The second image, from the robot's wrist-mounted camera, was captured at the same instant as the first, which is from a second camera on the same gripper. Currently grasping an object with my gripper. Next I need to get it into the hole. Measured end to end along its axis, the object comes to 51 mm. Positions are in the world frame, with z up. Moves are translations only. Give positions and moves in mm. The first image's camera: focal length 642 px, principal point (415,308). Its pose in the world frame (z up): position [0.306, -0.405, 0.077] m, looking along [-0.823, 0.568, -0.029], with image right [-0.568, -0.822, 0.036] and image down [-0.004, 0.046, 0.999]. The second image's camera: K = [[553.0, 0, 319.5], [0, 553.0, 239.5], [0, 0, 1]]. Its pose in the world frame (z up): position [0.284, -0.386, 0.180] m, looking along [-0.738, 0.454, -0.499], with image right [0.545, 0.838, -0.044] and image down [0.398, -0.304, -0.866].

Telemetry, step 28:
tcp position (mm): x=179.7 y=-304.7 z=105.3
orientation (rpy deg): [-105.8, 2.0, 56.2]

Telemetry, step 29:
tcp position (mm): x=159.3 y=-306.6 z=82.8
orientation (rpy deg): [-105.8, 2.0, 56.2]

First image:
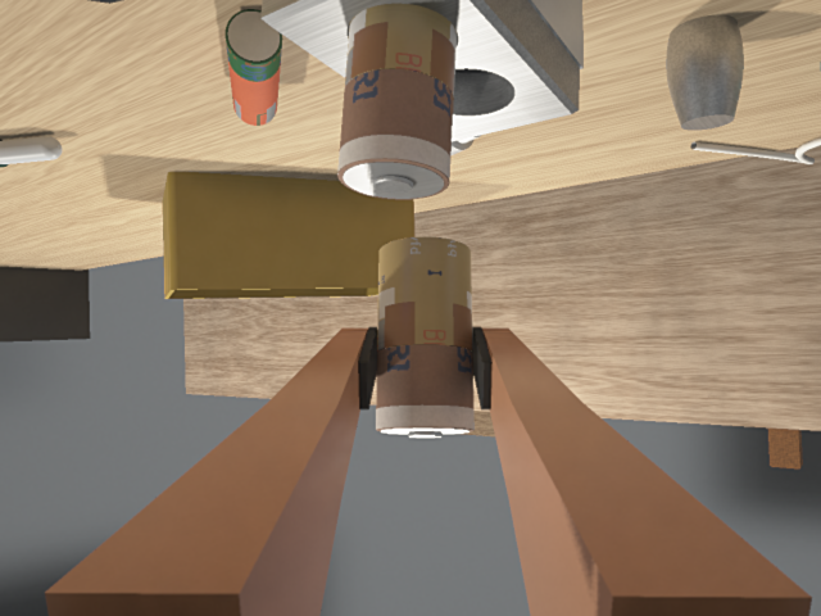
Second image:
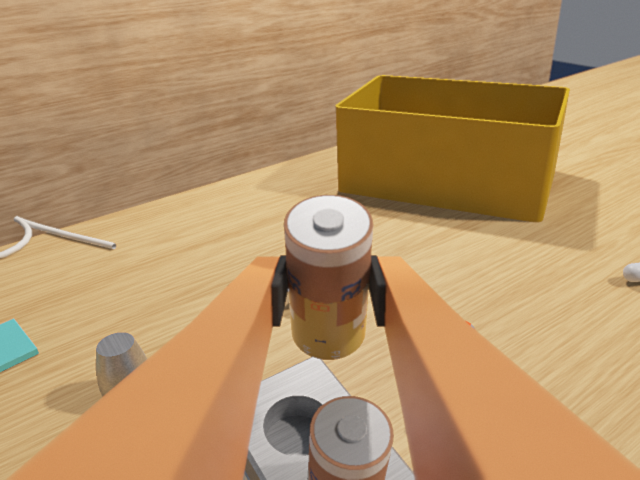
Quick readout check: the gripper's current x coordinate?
159.3 mm

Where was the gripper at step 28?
x=179.7 y=-304.7 z=105.3
